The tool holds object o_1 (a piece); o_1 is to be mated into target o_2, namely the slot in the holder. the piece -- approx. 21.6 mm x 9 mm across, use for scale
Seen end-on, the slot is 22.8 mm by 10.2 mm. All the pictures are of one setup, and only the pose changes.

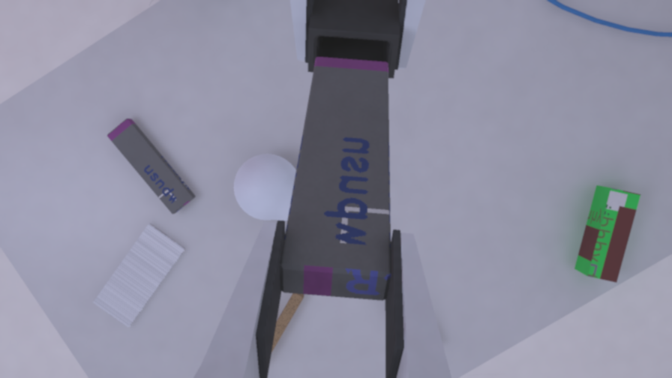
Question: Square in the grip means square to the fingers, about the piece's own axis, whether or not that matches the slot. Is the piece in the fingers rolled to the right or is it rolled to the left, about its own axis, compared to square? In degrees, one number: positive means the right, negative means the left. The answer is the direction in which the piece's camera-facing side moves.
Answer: 0.0
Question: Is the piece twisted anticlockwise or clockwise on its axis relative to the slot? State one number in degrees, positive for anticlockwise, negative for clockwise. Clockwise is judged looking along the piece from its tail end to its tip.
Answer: 0.0
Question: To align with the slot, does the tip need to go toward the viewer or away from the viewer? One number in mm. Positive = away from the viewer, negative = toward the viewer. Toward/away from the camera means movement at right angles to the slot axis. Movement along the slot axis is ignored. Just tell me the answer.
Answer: 0.0
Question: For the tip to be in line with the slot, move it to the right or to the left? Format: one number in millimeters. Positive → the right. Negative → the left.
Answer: 0.0
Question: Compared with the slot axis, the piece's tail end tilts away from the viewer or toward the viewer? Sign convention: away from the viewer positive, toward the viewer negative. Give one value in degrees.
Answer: 0.0
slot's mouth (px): [352, 54]

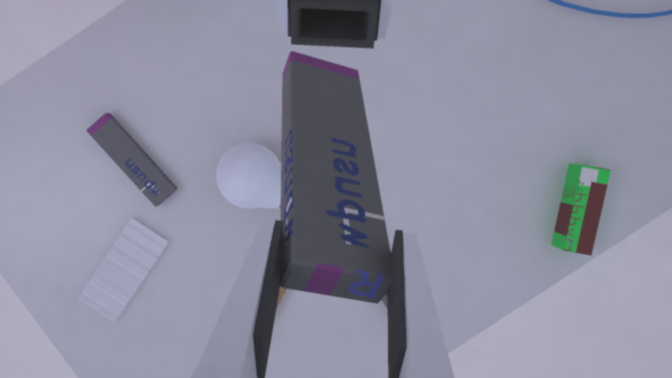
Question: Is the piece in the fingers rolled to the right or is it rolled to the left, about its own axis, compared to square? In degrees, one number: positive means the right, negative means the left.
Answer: 17.1
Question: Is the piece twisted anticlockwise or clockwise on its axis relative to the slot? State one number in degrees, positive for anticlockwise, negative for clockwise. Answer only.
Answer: -17.2
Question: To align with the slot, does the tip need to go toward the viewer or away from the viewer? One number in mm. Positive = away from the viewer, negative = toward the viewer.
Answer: -3.6
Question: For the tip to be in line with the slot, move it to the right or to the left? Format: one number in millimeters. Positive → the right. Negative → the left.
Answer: 3.5
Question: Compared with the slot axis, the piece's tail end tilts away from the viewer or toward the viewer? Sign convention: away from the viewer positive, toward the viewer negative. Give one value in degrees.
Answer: -0.3
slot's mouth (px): [333, 25]

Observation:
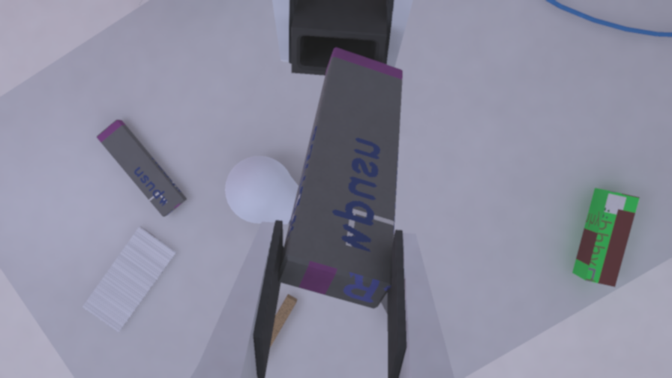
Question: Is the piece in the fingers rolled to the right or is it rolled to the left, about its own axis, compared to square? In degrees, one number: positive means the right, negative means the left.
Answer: 14.3
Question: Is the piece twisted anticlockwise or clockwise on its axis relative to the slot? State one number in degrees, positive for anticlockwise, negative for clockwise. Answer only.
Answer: -14.3
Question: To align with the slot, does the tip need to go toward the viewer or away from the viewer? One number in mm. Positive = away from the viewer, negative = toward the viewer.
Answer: -2.6
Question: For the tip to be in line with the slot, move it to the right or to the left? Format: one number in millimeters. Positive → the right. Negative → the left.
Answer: -8.5
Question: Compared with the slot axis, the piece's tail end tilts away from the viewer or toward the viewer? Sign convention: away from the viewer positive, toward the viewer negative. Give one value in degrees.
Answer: 0.8
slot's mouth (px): [337, 55]

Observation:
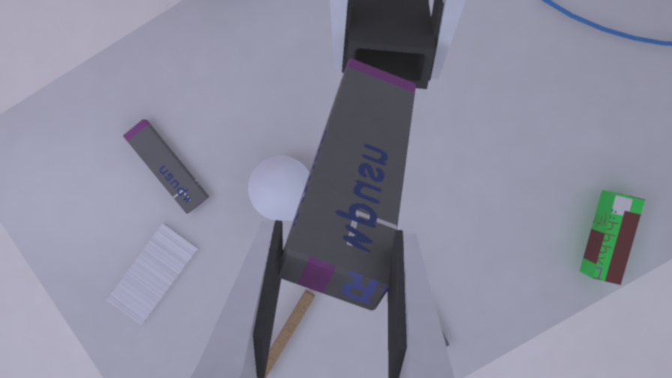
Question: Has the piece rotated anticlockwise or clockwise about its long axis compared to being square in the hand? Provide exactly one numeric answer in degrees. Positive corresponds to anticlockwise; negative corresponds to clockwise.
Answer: -15.3
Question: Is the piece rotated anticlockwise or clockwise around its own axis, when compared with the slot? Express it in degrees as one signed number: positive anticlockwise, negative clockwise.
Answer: -14.4
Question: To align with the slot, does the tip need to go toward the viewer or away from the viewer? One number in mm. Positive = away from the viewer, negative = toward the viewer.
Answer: 4.2
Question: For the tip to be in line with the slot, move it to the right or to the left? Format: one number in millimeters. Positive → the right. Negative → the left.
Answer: 3.4
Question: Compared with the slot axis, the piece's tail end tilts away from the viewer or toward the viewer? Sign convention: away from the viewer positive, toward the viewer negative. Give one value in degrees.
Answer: -2.9
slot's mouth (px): [389, 66]

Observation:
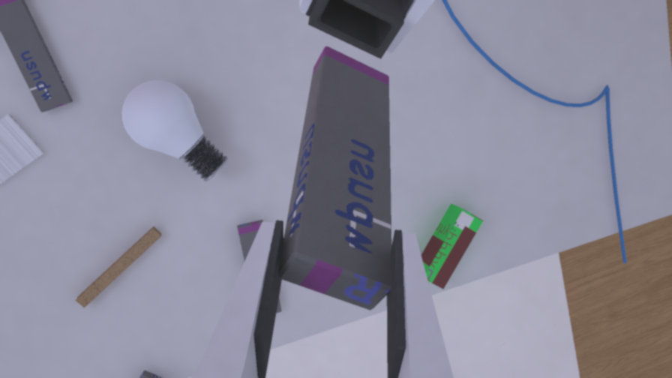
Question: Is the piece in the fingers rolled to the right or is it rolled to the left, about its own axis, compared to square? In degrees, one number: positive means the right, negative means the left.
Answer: 23.7
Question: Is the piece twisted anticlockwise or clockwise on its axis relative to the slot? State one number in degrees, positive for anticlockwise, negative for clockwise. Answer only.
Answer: 0.3
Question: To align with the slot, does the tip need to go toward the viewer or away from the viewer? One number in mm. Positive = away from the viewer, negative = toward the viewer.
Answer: -1.8
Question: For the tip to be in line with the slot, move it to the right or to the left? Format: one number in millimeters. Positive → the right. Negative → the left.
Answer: 1.0
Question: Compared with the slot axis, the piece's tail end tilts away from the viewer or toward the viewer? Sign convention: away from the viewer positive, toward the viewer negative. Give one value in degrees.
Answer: -1.7
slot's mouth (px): [355, 24]
